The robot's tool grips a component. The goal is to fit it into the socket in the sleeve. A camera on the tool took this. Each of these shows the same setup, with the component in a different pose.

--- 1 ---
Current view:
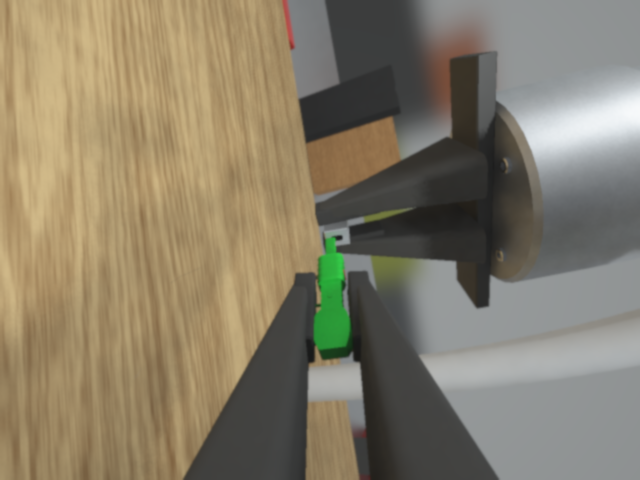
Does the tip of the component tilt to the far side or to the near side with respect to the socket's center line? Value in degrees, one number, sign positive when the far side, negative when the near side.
-6
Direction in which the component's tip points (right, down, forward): [0.01, -0.57, 0.82]

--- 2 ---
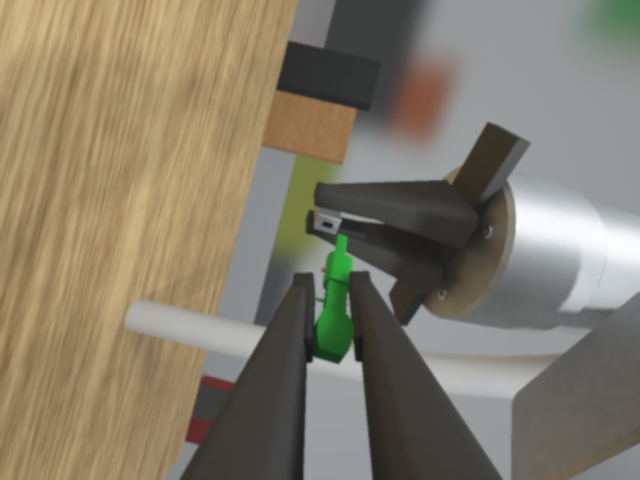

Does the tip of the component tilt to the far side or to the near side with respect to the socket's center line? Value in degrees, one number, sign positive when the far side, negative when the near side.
-3
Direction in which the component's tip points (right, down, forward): [0.12, -0.61, 0.78]

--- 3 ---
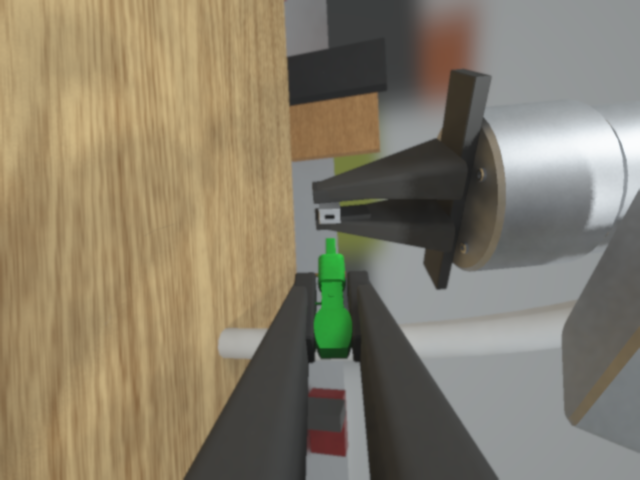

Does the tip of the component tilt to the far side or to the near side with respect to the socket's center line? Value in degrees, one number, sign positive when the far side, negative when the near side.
0
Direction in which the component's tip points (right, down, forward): [0.01, -0.57, 0.82]

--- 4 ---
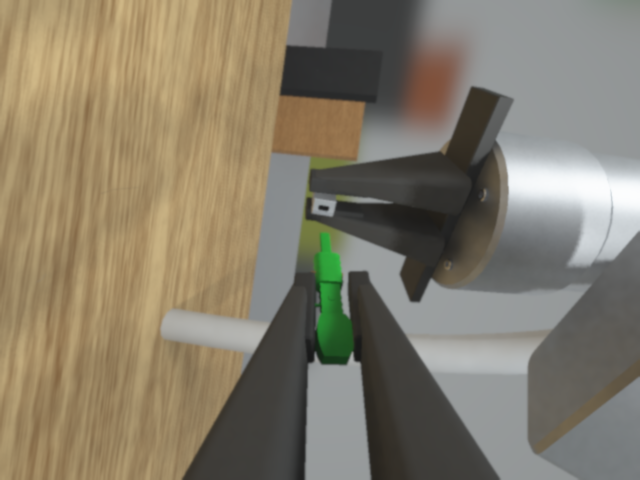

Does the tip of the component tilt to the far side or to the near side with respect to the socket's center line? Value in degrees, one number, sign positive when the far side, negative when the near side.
-7
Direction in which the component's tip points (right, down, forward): [-0.05, -0.66, 0.75]
